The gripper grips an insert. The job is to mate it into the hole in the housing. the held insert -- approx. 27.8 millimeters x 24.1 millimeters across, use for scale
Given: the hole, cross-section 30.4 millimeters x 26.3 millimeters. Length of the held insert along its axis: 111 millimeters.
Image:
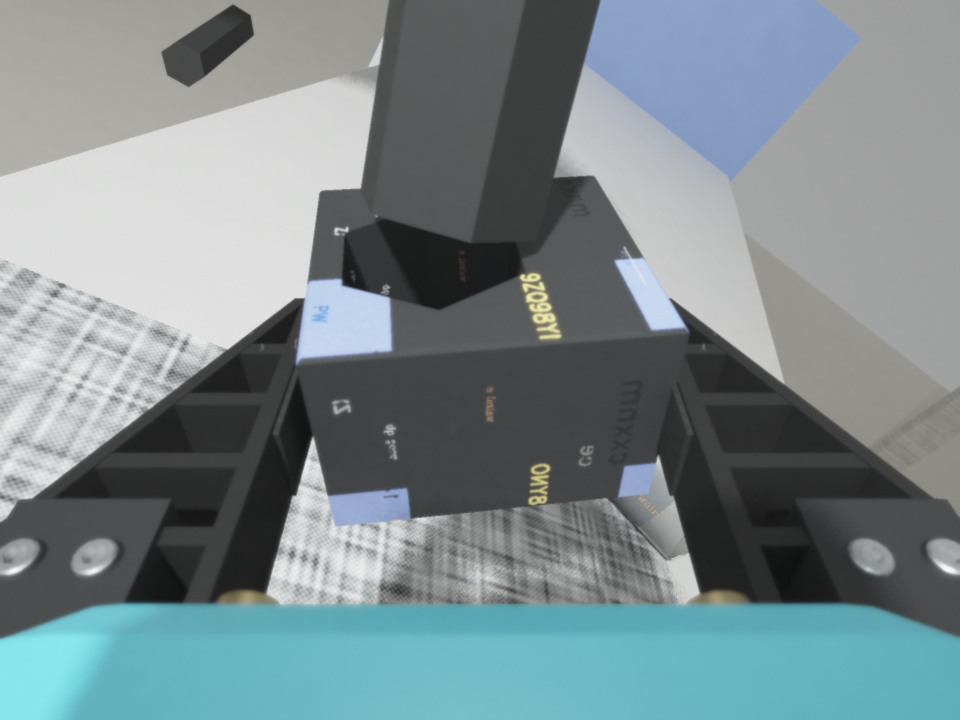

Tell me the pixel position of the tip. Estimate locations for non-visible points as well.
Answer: [446, 215]
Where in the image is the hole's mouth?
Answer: [431, 252]
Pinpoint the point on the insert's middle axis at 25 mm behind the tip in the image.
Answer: [484, 31]
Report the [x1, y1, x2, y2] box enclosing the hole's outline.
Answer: [341, 207, 523, 307]
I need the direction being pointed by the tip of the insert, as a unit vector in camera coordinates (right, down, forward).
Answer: [-0.22, 0.89, 0.39]
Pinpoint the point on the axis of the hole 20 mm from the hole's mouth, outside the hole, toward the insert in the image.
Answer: [423, 118]
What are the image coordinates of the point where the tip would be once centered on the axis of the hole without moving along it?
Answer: [429, 221]
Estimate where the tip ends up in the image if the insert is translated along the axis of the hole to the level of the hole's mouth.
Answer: [447, 245]
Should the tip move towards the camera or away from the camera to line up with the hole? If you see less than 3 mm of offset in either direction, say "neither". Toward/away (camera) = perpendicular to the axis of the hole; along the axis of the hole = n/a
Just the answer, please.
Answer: neither
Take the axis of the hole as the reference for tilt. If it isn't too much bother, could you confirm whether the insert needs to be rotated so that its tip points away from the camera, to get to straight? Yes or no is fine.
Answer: Yes
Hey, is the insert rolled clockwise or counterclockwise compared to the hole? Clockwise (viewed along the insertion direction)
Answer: counterclockwise
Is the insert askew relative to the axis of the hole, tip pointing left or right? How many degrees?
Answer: left, 14°
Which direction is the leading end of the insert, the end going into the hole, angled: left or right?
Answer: left
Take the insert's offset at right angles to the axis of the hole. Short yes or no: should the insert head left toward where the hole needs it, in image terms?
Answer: Yes
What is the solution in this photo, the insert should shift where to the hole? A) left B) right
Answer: A
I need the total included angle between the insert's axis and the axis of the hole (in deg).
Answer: 21°
